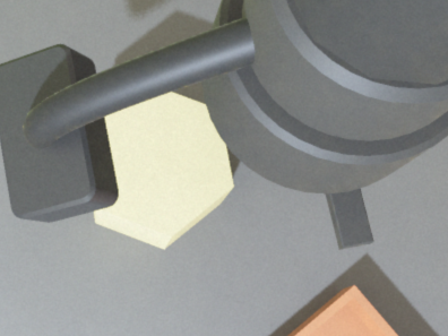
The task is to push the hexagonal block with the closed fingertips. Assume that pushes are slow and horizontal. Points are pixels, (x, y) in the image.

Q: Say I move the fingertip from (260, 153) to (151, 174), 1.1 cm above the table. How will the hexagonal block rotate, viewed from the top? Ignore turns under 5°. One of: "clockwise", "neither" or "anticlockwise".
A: neither
